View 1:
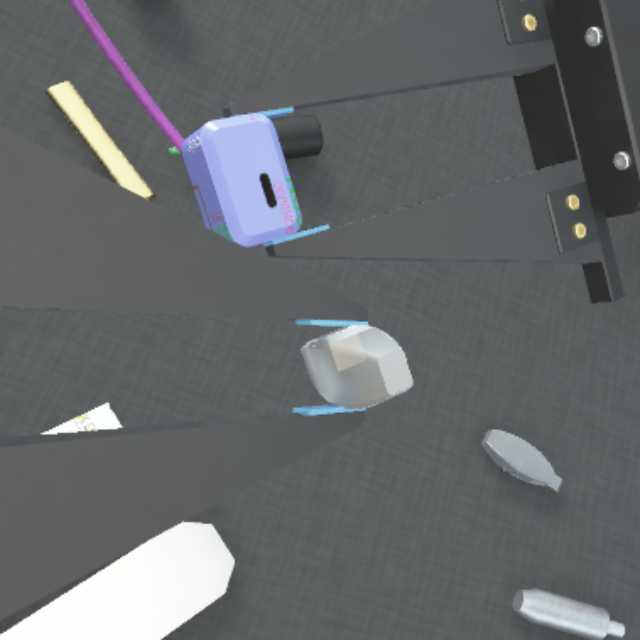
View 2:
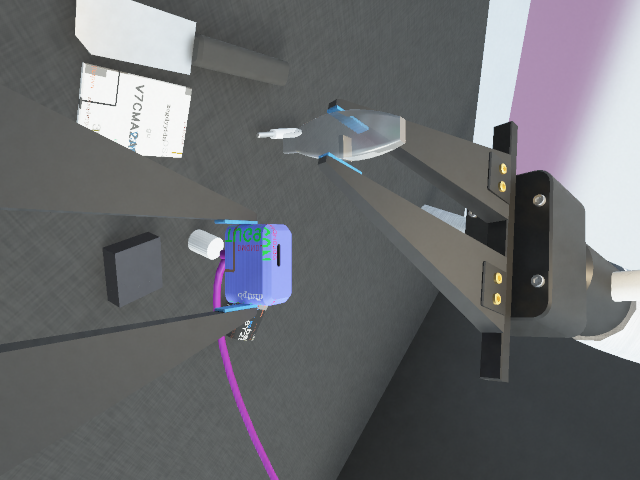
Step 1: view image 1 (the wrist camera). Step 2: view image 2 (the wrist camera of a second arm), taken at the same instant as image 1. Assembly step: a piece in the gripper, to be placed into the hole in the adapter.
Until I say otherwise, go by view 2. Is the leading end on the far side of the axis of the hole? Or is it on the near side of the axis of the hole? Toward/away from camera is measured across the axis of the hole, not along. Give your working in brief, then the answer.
View 2: leading end at [284, 143], hole at [278, 255]
View 1: leading end at [307, 360], hole at [268, 190]
Let g be the gap along the axis, d the offset away from view 2's camera, and s the offset downward in view 2
s ≈ -33.9 mm
In view 2 it looks 0.9 mm out along the axis: 0.84 g + 0.54 d + 0.08 s = 0.9
In view 1 it looks -6.9 mm out along the axis: 0.35 g - 0.94 d + 0.03 s = -6.9
Solving: g = 0.2 mm, d = 6.3 mm
Answer: far side
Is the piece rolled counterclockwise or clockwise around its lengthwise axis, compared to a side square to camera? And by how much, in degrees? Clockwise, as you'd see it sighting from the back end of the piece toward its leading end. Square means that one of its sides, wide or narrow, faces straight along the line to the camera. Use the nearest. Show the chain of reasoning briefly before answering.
Across its leading end, its midline runs from [284, 133] to [284, 154]
Square to the camera, that would run from [282, 133] to [285, 154]
So it's rolled about 13° clockwise
Answer: clockwise, 13°
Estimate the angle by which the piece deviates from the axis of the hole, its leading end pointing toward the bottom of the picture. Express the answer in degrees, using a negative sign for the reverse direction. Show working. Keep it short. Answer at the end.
Leading end at [284, 143]
30 mm back along its center line: [374, 133]
If it were straight, that would be at [374, 133]
The difference has a component of 0.0 px toward the top of the picture
At about 3.65 px/mm, that's 0.0 / 3.65 = 0.0 mm
Its back end leans asin(0.0 / 30) = 0° that way
Answer: 0
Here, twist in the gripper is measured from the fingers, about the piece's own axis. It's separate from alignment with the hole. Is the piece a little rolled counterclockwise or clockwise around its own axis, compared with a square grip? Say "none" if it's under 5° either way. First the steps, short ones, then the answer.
Across its leading end, its midline runs from [284, 133] to [284, 154]
Square in the fingers, that would run from [286, 135] to [282, 152]
So it's rolled about 21° counterclockwise
Answer: counterclockwise
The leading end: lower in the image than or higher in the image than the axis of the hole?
higher
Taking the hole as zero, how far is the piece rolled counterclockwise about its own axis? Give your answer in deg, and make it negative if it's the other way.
1
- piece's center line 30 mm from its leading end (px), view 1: [373, 369]
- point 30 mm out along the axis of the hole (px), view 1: [328, 166]
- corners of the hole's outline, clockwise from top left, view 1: [259, 175], [267, 173], [277, 205], [269, 207]
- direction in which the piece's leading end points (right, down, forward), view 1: [-0.55, 0.00, 0.83]
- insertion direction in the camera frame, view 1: [-0.55, 0.00, 0.83]
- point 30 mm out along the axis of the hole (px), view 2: [370, 256]
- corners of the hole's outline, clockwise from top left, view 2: [277, 244], [280, 244], [280, 265], [277, 266]
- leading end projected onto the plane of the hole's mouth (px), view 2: [283, 143]
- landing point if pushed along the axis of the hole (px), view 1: [307, 360]
